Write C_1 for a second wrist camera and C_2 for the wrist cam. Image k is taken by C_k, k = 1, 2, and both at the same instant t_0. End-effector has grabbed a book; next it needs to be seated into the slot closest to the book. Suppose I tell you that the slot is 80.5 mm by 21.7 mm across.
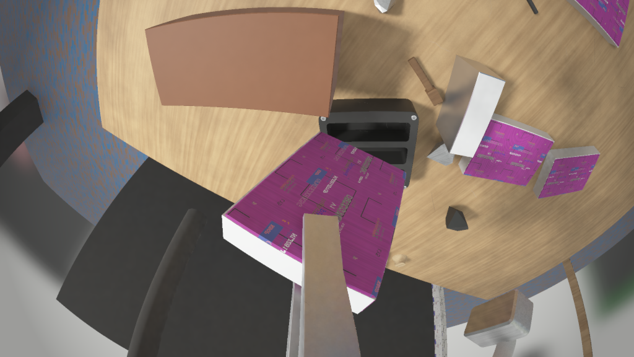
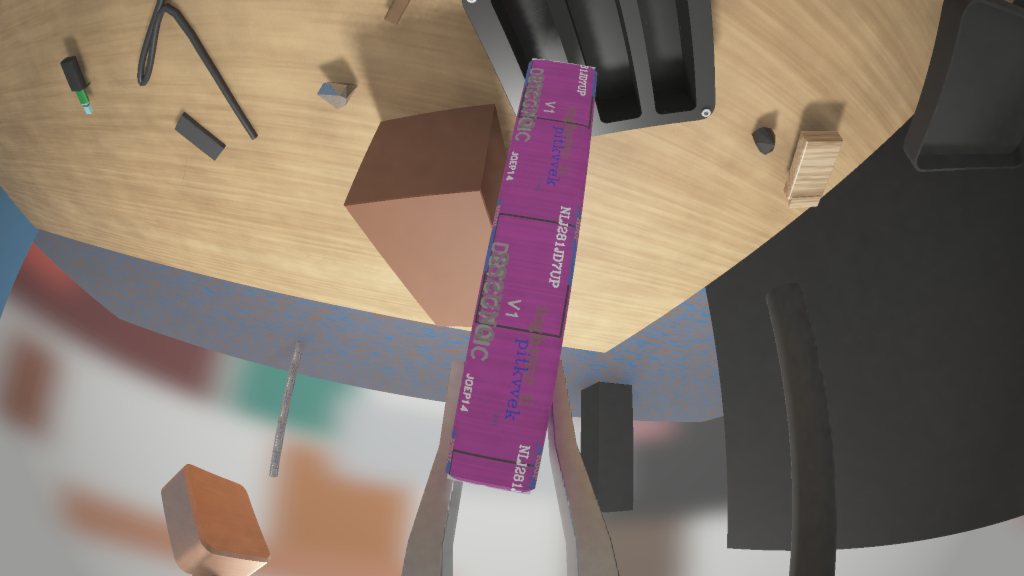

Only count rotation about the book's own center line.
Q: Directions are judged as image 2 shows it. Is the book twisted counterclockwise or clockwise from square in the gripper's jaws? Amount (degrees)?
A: 2.8 deg counterclockwise

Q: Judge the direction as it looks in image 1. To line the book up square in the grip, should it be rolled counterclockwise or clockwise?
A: Clockwise

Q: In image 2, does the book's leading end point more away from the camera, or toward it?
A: Away
